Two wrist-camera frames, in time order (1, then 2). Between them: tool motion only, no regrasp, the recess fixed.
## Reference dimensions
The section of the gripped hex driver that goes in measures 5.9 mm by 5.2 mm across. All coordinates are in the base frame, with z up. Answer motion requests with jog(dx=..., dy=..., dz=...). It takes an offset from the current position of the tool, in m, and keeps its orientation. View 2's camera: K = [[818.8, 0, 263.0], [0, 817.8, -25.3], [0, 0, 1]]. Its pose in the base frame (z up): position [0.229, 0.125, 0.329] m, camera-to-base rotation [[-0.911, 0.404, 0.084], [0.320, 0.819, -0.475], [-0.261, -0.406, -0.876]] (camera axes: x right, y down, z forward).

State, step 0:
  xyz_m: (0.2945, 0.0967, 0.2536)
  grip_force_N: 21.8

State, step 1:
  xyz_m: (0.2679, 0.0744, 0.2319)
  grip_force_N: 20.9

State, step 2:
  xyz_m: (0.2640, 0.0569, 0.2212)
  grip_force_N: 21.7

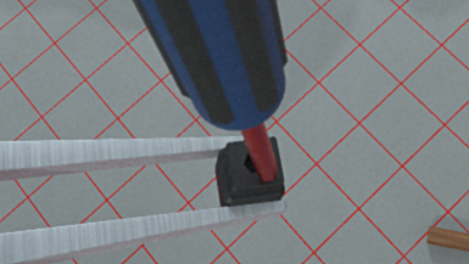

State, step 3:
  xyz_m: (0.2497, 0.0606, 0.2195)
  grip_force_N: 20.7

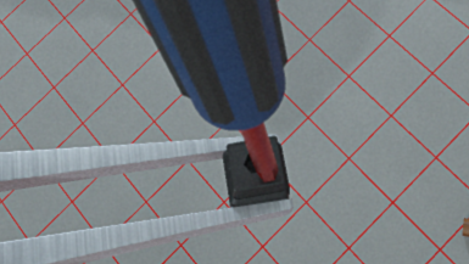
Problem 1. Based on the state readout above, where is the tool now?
(0.2497, 0.0606, 0.2195)

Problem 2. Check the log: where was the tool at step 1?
(0.2679, 0.0744, 0.2319)

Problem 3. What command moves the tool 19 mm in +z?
jog(dx=0.0000, dy=0.0000, dz=0.0190)

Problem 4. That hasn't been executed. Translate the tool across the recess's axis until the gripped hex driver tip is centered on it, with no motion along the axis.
jog(dx=0.0024, dy=-0.0039, dz=0.0007)
